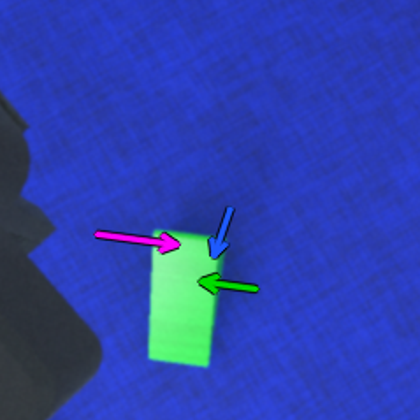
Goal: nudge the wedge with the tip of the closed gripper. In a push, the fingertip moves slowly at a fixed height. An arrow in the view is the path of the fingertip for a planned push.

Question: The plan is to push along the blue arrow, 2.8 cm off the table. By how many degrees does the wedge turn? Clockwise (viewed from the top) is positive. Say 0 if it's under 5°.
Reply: 14

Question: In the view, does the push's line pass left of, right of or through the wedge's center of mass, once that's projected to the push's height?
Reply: Right of it

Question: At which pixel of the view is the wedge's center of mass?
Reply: (187, 280)

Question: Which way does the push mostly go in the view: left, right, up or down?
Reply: down

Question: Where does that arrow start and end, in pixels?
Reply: From (230, 208) to (214, 255)
